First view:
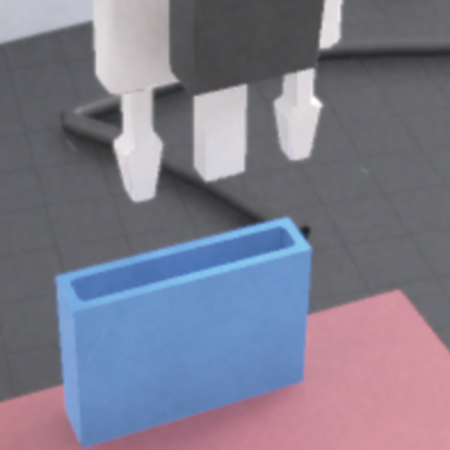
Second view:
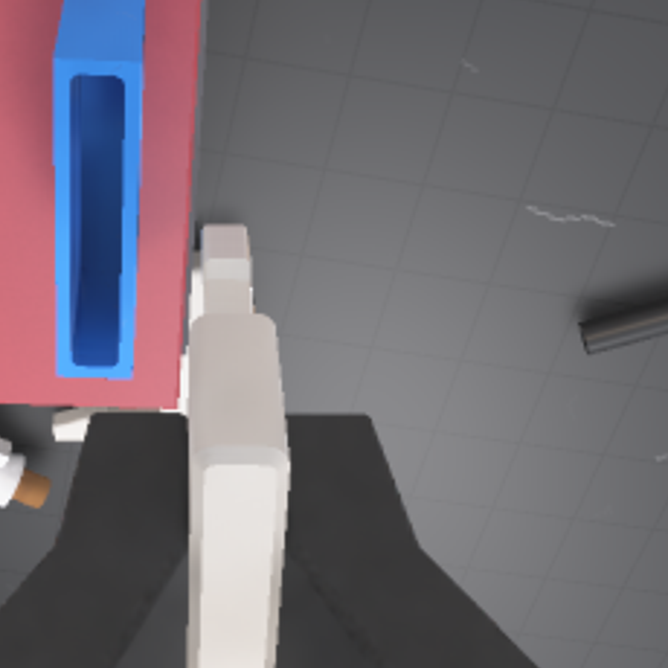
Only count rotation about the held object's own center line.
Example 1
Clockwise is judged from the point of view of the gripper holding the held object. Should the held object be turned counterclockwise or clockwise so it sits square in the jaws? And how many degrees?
0°

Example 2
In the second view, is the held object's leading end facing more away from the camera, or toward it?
away
